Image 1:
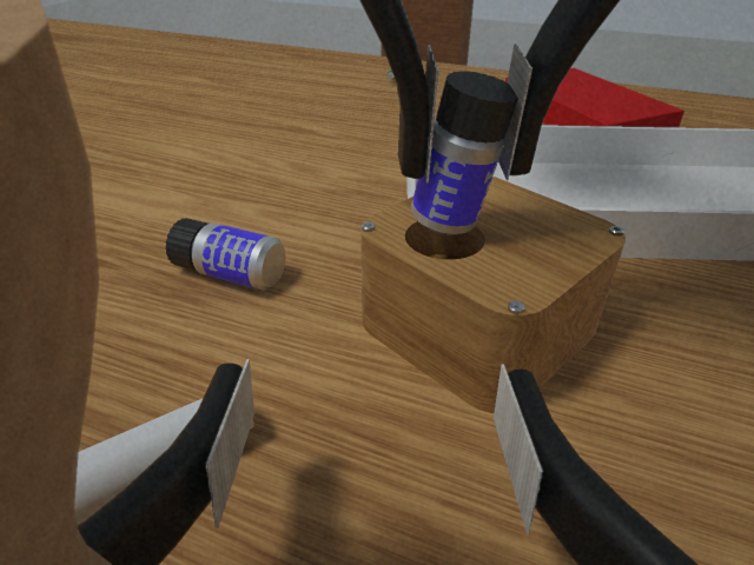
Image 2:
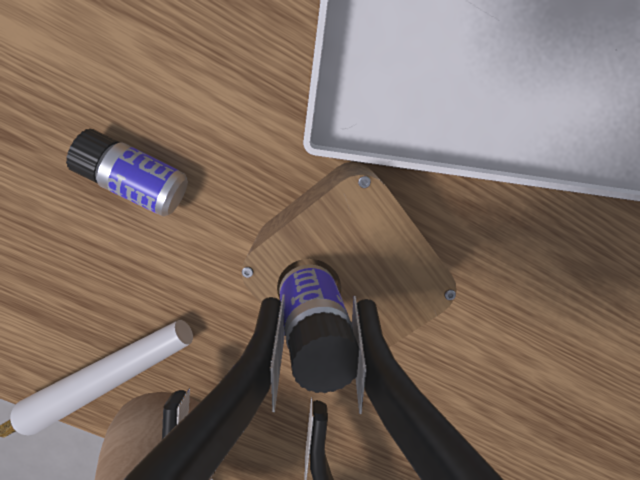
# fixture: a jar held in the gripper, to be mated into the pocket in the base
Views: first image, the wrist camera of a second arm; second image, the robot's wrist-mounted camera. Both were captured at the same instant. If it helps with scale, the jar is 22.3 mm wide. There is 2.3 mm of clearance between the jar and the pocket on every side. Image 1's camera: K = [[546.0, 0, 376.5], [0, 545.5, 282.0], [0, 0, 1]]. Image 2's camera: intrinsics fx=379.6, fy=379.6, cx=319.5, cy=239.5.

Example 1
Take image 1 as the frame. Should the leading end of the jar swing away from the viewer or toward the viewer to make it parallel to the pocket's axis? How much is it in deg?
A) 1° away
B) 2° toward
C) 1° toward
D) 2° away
B
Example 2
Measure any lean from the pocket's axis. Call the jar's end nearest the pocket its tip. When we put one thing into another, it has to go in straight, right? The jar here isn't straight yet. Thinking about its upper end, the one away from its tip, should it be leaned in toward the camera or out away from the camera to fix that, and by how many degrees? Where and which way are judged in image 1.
Out away from the camera, 2 degrees.
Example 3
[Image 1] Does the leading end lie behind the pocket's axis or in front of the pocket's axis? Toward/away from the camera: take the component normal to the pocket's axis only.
behind
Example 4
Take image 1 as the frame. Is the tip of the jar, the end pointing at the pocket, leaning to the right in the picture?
No
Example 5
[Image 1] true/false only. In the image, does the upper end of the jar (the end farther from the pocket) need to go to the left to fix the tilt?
true
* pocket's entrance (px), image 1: [444, 237]
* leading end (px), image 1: [442, 218]
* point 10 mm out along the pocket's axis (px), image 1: [447, 210]
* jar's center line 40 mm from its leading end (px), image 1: [477, 104]
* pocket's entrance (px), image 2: [309, 288]
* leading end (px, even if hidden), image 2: [307, 287]
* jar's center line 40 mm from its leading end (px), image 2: [324, 352]
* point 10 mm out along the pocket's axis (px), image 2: [308, 299]
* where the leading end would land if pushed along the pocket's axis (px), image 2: [307, 281]
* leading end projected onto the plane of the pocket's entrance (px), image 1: [440, 232]
